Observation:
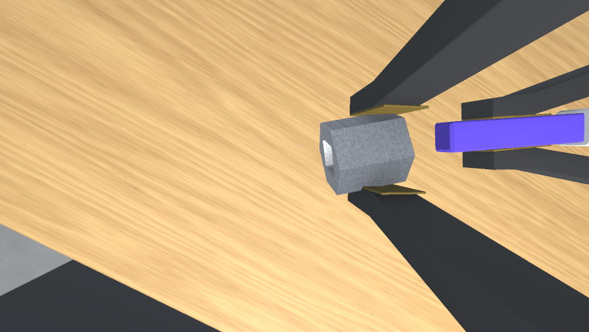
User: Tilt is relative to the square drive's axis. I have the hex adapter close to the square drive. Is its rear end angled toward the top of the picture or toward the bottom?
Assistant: Bottom

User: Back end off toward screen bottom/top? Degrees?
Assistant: Toward screen bottom, 6°

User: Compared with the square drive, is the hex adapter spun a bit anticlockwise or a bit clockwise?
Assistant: clockwise

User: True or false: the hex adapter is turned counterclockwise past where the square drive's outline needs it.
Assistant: False

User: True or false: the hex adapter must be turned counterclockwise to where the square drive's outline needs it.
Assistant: True

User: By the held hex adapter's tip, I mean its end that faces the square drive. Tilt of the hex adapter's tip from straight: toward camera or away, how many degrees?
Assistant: Toward, 2°

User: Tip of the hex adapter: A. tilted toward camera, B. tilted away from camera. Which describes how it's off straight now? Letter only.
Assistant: A

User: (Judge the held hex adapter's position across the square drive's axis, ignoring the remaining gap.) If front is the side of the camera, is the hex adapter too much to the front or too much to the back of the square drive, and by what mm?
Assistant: Too much to the front, 1.8 mm.

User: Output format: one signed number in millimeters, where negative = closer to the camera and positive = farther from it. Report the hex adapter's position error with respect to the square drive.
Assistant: -1.8

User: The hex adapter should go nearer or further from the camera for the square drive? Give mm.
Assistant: Further, 1.8 mm.

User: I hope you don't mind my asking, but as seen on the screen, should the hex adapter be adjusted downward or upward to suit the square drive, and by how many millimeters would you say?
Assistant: Upward, 1.9 mm

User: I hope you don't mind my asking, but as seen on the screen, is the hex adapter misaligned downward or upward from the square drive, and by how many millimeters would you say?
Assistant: Downward, 1.9 mm

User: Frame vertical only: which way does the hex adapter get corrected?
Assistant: Toward the top
